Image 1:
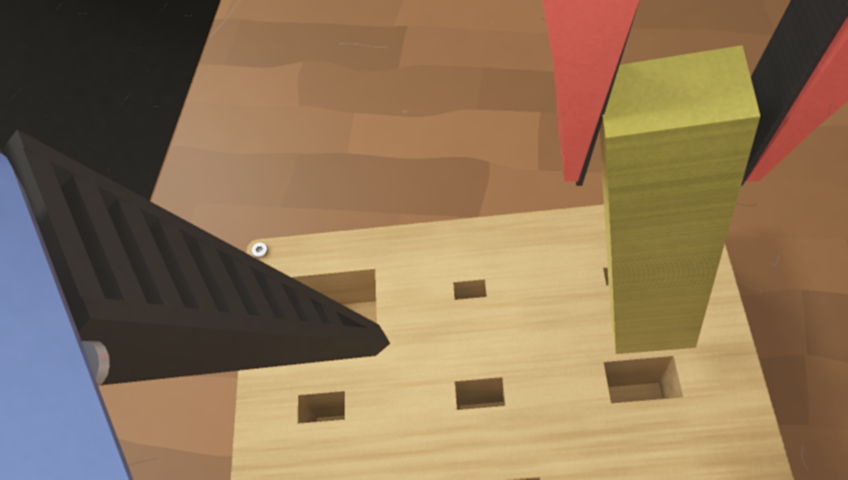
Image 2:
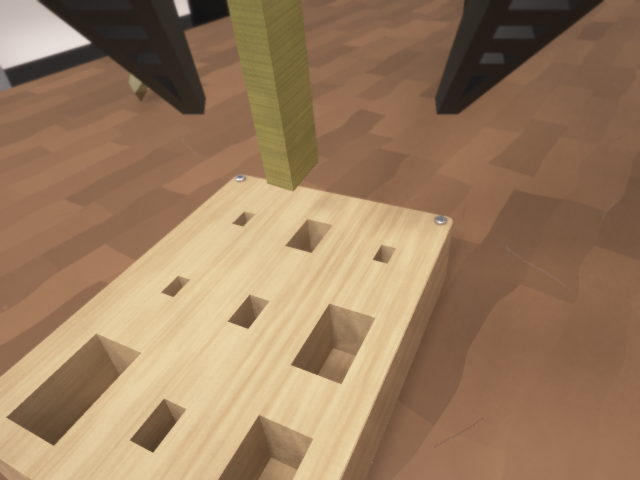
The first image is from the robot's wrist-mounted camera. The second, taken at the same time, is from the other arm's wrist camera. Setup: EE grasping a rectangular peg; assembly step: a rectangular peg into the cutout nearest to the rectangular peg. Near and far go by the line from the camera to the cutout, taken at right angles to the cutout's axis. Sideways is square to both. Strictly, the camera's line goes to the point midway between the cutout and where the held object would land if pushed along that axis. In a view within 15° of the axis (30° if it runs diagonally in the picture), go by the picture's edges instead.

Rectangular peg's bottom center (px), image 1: (652, 329)
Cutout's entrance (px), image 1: (642, 379)
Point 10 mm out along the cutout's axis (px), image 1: (647, 368)
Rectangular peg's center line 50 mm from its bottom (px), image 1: (658, 257)
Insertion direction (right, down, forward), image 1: [0.10, 0.48, 0.87]
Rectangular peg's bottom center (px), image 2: (293, 172)
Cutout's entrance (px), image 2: (309, 235)
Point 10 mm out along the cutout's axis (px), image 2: (307, 217)
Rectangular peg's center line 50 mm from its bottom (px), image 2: (274, 57)
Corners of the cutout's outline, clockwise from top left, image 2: (307, 219), (332, 225), (311, 253), (285, 245)
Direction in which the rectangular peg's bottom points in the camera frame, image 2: [0.09, 0.68, 0.73]
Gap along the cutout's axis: 34.0 mm
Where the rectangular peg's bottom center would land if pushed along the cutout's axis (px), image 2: (301, 235)
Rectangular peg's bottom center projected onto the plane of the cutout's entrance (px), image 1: (634, 369)

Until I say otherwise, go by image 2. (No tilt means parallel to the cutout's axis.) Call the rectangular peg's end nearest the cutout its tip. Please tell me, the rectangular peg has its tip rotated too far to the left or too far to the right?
Too far to the right.

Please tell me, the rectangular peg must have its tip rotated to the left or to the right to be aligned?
To the left.

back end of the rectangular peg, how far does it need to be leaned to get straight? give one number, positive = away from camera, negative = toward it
+8°

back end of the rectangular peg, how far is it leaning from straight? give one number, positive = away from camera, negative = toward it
-8°

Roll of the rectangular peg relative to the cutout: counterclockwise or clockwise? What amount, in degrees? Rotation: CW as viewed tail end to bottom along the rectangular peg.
Clockwise, 3°

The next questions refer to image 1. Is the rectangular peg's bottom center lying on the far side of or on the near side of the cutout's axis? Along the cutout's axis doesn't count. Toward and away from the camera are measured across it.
Far side

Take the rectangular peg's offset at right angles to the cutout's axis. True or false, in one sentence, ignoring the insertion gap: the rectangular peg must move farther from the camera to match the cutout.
False, it must not move farther from the camera.
